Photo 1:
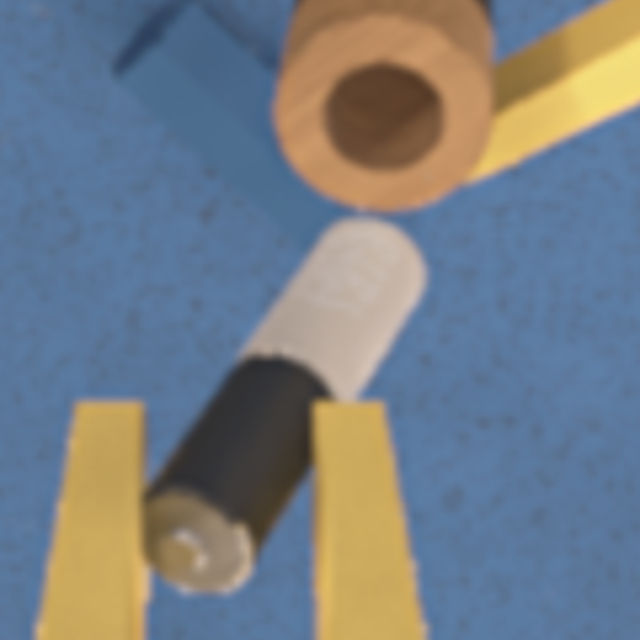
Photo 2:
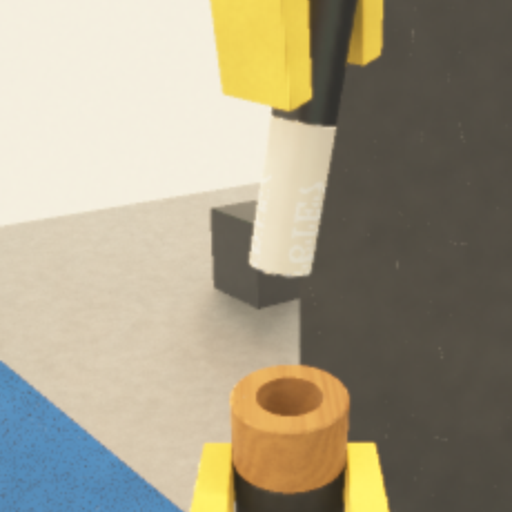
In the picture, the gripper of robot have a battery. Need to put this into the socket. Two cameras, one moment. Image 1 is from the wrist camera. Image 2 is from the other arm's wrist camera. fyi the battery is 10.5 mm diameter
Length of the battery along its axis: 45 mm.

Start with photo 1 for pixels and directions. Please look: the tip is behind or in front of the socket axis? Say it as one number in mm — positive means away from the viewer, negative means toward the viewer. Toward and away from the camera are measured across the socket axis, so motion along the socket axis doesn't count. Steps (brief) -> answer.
Photo 1: tip at (372, 265), socket at (383, 118)
Photo 2: tip at (279, 269), socket at (289, 396)
Let g be the gap along the axis, d the offset away from photo 1's camera, and s the offset to the right in photo 1
s ≈ 0.1 mm
In photo 1 it looks 13.7 mm out along the axis: 0.47 g + 0.88 d = 13.7
In photo 2 it looks 21.5 mm out along the axis: 0.82 g + 0.35 d - 0.45 s = 21.5
Solving: g = 25.4 mm, d = 2.0 mm
Final answer: 2.0

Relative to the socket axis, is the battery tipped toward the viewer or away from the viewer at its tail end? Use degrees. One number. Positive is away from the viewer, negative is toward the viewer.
1

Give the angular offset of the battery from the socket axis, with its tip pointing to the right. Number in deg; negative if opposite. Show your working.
Tip at (372, 265)
30 mm back along its center line: (253, 444)
If it were straight, that would be at (354, 456)
The difference has a component of 102.5 px to the left
At about 12.1 px/mm, that's 102.5 / 12.1 = 8.5 mm
Its tail end leans asin(8.5 / 30) = 16° that way, so its tip points to the right
Final answer: 16

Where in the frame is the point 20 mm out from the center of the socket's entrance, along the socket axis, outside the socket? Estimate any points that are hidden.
(374, 217)

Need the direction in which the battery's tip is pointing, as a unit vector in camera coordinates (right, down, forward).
[0.37, -0.57, 0.73]

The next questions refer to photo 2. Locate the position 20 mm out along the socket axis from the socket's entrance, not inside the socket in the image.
(289, 300)

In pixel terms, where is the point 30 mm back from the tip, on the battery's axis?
(310, 76)

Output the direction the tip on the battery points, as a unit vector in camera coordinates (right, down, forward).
[-0.16, 0.88, 0.45]

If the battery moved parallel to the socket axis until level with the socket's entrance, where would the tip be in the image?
(280, 392)

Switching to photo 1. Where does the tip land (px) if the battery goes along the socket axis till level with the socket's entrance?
(383, 136)

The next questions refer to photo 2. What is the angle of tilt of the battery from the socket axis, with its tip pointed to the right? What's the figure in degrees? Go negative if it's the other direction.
-9

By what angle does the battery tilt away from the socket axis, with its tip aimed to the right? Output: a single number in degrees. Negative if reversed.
-9

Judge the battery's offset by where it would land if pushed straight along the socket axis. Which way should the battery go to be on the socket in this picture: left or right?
right
